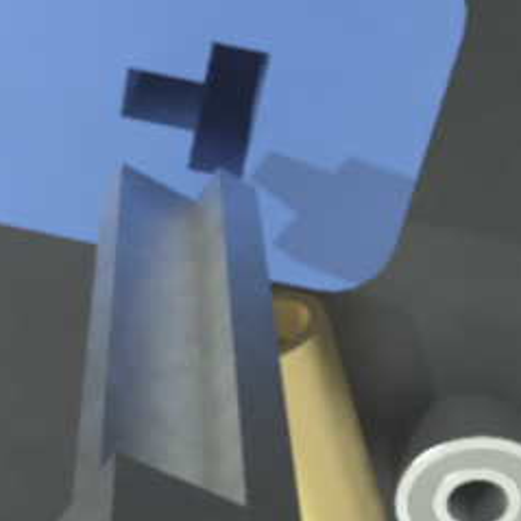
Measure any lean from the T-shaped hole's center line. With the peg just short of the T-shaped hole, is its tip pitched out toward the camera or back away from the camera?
Out toward the camera

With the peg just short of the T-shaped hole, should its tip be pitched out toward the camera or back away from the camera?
Back away from the camera

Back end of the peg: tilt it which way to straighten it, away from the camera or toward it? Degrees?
Toward the camera, 6°

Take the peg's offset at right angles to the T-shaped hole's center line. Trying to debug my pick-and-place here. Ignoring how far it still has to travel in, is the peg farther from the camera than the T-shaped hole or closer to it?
Farther

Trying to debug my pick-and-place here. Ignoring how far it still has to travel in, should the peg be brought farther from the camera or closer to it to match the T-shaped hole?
Closer

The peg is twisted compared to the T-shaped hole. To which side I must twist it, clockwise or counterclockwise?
Counterclockwise

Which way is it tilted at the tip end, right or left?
left
